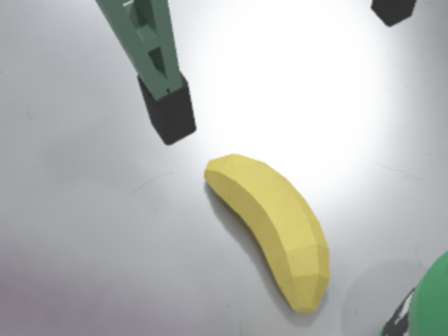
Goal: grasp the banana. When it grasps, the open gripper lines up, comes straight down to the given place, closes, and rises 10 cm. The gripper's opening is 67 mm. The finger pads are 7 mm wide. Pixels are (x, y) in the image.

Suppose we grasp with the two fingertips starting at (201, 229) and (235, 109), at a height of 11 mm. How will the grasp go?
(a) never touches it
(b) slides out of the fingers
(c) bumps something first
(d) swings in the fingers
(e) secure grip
b
